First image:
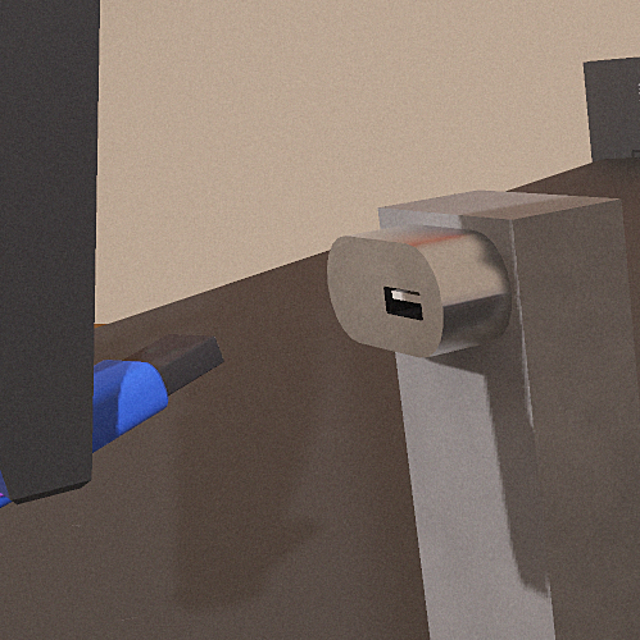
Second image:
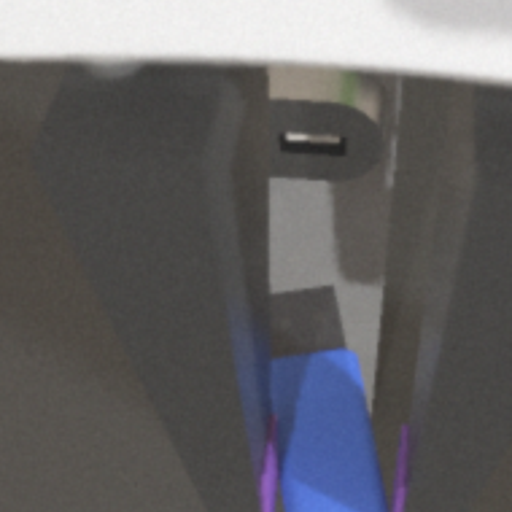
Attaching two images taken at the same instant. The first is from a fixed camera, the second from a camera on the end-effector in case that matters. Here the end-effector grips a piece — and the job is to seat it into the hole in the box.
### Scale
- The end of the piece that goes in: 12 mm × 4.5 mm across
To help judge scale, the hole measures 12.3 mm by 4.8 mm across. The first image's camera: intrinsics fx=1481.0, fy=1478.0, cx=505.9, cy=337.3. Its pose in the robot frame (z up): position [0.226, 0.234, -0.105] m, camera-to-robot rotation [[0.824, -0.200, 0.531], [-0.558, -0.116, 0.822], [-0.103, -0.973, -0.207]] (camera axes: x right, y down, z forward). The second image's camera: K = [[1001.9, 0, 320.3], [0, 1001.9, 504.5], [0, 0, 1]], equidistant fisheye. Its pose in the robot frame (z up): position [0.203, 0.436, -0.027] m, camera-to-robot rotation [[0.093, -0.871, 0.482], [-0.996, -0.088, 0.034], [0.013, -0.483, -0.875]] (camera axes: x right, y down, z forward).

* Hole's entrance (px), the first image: (402, 303)
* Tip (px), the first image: (196, 347)
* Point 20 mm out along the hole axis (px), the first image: (296, 326)
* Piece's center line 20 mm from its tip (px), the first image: (94, 407)
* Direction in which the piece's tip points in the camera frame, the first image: [0.60, -0.44, 0.67]
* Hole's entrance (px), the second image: (313, 144)
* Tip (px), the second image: (296, 295)
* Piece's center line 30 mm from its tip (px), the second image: (329, 472)
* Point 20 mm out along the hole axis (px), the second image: (301, 219)
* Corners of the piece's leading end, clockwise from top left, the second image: (258, 294), (333, 283), (333, 297), (259, 307)
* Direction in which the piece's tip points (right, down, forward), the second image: [-0.17, -0.95, 0.27]
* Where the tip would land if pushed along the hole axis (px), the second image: (318, 143)
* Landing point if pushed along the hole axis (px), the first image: (405, 301)
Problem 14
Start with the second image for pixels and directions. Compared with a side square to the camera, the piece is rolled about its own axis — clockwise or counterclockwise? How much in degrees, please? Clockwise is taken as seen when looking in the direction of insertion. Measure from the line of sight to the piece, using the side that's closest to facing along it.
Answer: Clockwise, 4.9 deg
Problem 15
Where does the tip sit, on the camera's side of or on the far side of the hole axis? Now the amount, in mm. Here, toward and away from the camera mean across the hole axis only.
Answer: Camera's side, 0.4 mm
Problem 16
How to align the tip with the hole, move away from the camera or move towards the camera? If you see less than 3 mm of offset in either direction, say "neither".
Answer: neither
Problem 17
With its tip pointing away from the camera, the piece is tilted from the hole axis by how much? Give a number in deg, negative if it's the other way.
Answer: -11.7
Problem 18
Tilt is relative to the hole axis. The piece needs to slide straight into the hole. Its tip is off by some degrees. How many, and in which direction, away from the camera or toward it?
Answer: 11.7 degrees, toward the camera.
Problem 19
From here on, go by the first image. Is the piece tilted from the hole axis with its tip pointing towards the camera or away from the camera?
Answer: Away
